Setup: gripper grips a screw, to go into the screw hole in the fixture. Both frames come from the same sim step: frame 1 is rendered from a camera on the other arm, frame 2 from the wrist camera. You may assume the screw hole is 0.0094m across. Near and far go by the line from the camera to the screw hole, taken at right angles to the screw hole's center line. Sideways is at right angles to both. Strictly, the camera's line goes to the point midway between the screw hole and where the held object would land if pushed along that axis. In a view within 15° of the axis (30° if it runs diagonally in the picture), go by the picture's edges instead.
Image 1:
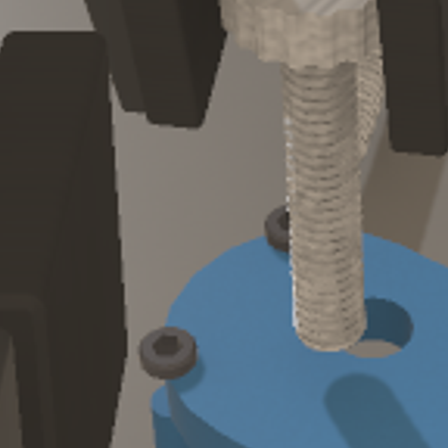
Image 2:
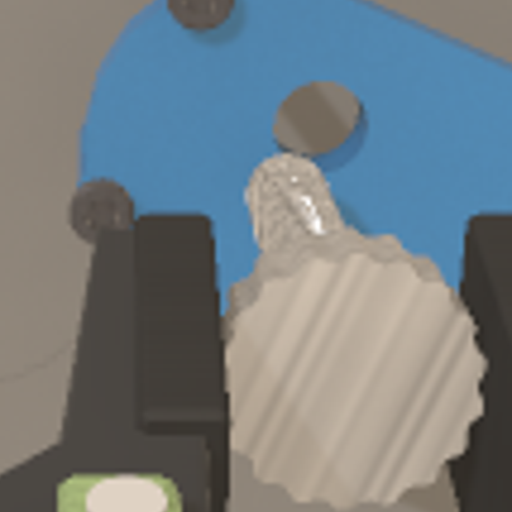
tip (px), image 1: [330, 328]
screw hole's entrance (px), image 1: [372, 327]
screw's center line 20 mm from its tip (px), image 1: [324, 197]
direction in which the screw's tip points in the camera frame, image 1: [0.00, 0.77, 0.64]
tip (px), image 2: [286, 191]
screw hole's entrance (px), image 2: [320, 127]
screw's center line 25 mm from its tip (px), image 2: [311, 267]
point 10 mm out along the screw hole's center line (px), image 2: [332, 152]
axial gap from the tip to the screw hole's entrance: 5 mm
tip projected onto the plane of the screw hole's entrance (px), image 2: [281, 178]
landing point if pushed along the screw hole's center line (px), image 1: [331, 357]
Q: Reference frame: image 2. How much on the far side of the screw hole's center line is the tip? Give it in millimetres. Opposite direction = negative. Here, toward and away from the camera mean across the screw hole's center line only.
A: 3
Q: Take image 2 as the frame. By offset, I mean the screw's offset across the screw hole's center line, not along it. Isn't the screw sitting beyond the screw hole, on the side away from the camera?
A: Yes
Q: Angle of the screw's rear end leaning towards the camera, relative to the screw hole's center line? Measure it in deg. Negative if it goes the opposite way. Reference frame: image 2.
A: 1
